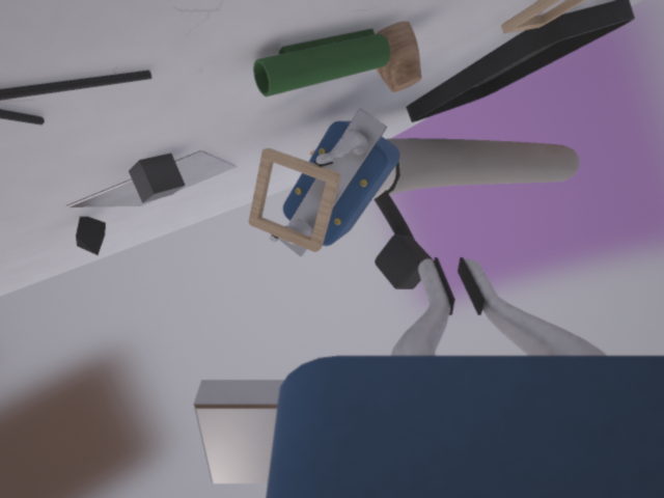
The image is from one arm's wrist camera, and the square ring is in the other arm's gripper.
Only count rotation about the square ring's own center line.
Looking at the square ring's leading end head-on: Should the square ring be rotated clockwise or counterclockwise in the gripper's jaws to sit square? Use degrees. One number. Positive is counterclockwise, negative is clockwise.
-17
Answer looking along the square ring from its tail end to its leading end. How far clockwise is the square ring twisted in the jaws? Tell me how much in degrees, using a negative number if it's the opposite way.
+17
